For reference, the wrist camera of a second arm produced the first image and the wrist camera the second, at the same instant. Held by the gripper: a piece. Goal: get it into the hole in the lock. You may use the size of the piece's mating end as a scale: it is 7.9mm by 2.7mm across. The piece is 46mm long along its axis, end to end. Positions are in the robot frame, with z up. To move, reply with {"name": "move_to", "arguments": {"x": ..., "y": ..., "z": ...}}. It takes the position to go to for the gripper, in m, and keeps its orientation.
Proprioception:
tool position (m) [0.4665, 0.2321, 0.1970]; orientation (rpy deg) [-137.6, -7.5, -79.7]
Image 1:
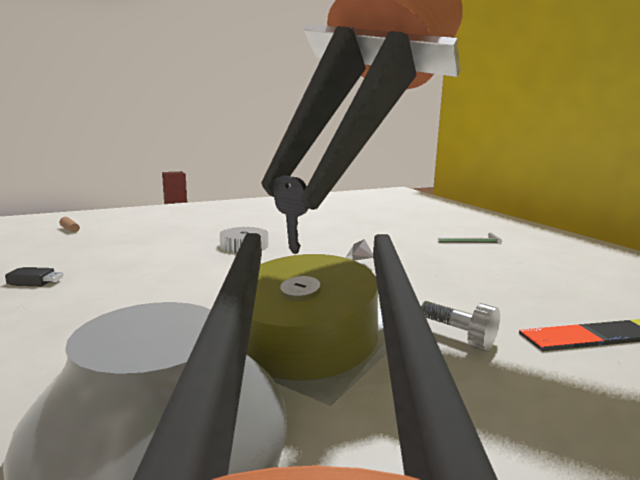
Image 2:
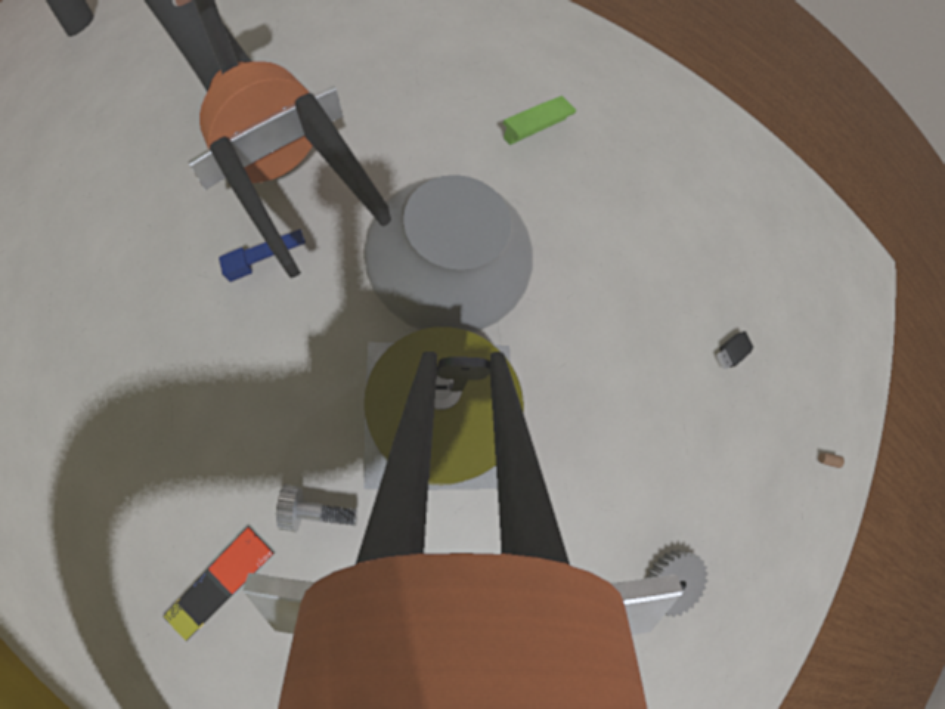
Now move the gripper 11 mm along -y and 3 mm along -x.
{"name": "move_to", "arguments": {"x": 0.4635, "y": 0.2211, "z": 0.1970}}
